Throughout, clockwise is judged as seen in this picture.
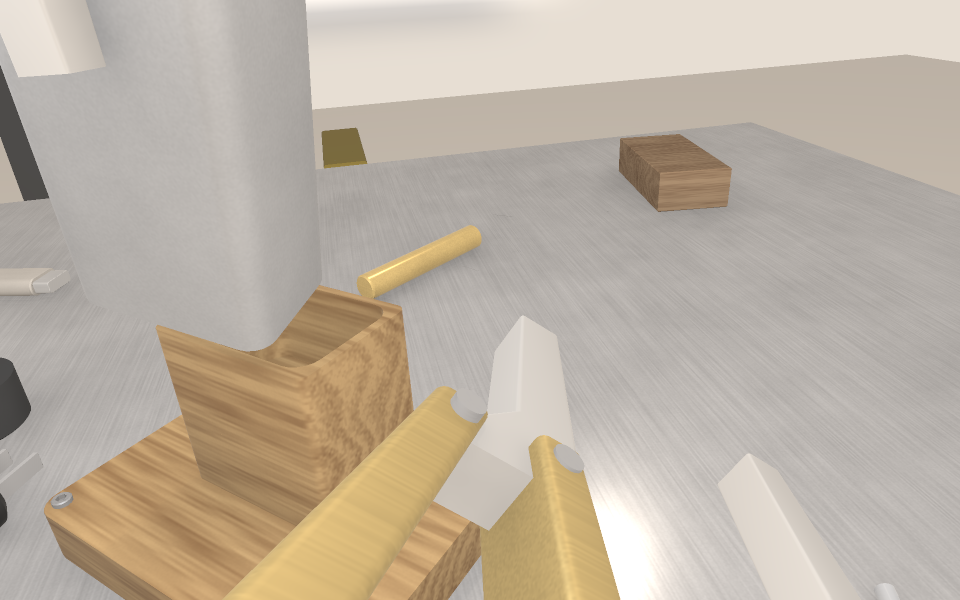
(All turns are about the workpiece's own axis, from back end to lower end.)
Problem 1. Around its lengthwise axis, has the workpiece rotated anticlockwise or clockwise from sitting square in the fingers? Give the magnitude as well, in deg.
Clockwise, 2°
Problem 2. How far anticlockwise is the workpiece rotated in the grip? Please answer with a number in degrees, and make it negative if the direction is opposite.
-2
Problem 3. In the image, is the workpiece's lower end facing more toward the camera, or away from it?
Away
